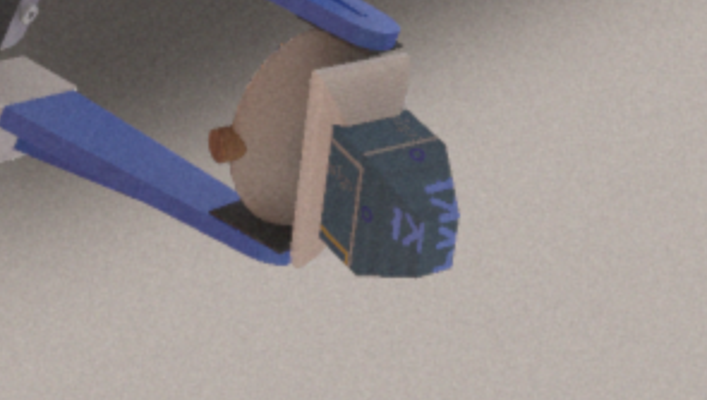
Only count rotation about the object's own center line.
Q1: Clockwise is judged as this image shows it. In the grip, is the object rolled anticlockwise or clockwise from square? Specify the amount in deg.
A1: Anticlockwise, 19.2°
